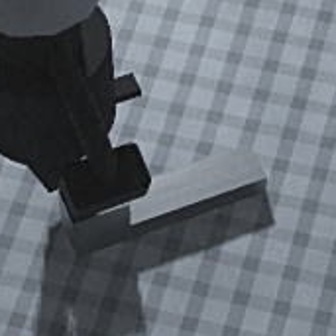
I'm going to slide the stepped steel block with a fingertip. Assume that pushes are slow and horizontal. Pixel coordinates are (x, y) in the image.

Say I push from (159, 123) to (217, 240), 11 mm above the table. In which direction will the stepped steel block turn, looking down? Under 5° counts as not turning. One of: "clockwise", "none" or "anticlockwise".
clockwise
